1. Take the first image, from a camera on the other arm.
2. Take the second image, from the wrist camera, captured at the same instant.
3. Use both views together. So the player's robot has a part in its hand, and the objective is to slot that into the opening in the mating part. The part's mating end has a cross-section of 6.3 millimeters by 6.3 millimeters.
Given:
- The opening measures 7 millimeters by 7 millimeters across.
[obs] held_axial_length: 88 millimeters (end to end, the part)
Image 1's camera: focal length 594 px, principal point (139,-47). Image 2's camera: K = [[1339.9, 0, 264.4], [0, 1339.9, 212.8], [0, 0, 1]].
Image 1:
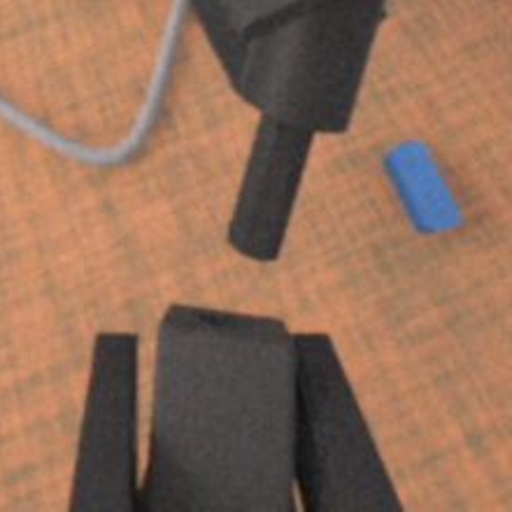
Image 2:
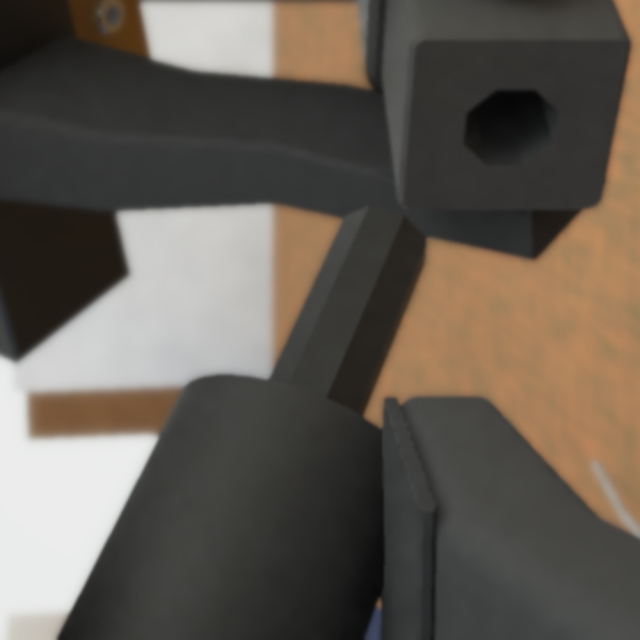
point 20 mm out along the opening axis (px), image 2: (555,303)
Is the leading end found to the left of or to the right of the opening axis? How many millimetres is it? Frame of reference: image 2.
left, 10.4 mm
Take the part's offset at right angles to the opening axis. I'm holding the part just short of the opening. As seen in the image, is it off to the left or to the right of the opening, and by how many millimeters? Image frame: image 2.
To the left, 10.4 mm
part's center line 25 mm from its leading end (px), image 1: (308,47)
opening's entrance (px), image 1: (225,321)
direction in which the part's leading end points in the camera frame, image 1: [-0.26, 0.96, 0.05]
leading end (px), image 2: (385,237)
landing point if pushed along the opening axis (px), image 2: (376,156)
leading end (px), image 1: (251,245)
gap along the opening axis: 10.0 mm
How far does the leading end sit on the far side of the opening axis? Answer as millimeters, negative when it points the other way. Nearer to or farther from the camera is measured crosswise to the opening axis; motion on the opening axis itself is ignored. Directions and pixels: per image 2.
+0.2
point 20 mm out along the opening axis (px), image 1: (232,160)
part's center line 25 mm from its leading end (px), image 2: (254,540)
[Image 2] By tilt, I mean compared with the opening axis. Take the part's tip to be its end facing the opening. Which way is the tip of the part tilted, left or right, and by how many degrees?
Right, 24 degrees
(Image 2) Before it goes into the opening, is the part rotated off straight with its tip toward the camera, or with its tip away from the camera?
It's rotated with its tip toward the camera.
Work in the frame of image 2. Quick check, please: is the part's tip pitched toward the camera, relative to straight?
Yes
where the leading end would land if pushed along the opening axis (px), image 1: (248,342)
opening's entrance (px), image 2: (510,128)
